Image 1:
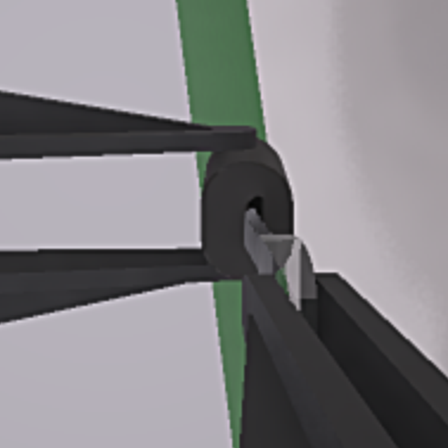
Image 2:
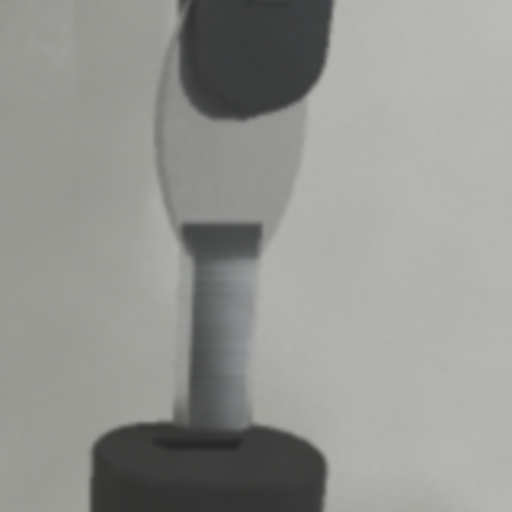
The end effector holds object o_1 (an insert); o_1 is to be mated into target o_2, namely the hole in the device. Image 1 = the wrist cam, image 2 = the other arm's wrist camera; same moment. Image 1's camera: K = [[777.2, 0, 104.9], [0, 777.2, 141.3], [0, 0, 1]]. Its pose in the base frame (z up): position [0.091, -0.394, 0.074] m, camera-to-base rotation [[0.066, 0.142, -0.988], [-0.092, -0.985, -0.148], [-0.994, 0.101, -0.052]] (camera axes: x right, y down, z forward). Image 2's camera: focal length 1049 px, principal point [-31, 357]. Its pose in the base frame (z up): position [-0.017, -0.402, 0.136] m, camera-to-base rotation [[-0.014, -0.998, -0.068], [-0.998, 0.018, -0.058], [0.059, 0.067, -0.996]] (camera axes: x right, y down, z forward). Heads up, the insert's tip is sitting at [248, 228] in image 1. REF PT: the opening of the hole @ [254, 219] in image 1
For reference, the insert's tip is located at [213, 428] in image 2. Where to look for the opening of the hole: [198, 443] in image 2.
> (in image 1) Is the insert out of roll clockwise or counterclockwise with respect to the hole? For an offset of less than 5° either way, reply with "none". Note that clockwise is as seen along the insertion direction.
none
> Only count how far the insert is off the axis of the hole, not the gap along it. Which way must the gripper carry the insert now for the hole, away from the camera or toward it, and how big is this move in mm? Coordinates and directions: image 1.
Toward the camera, 1 mm.
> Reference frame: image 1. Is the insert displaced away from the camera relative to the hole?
Yes
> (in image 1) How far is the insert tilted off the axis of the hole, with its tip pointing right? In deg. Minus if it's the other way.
-9
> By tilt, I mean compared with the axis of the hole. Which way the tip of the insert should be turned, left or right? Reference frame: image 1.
It should be turned to the right.
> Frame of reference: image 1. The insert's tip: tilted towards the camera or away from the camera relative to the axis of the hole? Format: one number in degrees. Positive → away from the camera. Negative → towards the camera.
-1
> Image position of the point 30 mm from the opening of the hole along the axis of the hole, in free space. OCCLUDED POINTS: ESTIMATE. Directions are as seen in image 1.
[261, 282]
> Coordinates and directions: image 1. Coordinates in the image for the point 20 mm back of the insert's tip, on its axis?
[273, 270]
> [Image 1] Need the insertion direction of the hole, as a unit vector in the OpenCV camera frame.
[0.16, -0.16, 0.97]
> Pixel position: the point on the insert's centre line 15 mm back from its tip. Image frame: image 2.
[221, 256]
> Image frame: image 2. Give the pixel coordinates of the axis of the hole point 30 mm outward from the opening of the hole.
[222, 98]
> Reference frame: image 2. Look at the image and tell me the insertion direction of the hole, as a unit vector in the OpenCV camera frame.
[0.00, 0.96, 0.29]
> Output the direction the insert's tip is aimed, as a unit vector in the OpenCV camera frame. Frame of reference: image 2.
[-0.01, 0.99, 0.14]
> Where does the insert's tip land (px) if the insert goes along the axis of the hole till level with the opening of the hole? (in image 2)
[212, 448]
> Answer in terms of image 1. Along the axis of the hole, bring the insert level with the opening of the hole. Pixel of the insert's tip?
[248, 225]
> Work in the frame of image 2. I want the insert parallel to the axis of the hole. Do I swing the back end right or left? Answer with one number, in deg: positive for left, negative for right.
-1
